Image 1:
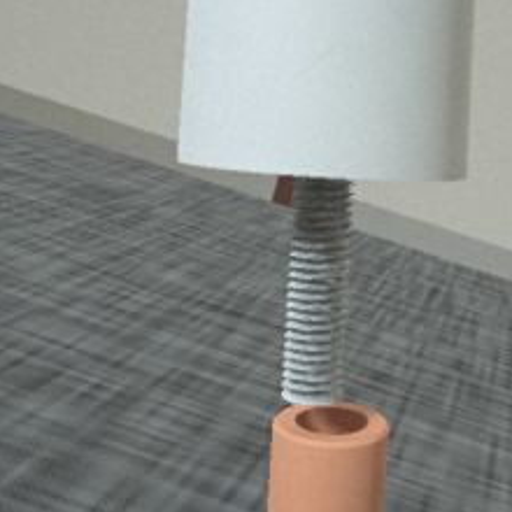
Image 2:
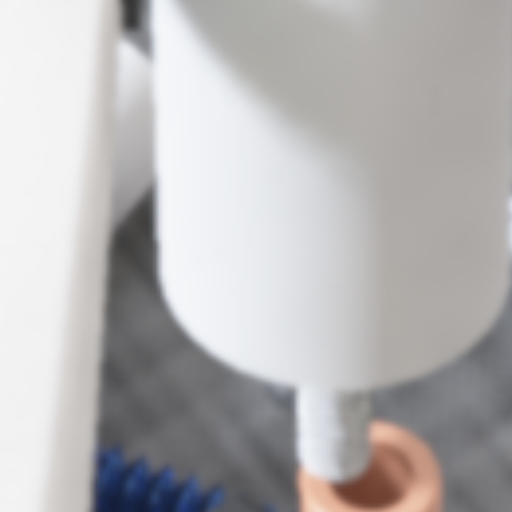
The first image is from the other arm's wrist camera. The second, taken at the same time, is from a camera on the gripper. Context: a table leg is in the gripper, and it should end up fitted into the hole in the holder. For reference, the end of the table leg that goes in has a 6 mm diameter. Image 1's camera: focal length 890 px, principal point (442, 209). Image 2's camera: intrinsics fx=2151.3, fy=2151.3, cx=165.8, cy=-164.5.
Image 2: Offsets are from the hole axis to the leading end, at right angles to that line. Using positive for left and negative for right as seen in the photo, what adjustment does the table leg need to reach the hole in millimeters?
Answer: -2.8 mm
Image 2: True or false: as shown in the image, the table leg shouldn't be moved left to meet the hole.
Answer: True
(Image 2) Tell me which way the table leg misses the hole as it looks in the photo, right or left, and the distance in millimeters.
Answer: Left, 2.8 millimeters
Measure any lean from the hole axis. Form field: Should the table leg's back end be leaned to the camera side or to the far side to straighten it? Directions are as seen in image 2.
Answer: The back end should be leaned 3° to the camera side.
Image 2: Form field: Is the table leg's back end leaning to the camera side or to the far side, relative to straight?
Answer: The back end leans 3° to the far side.
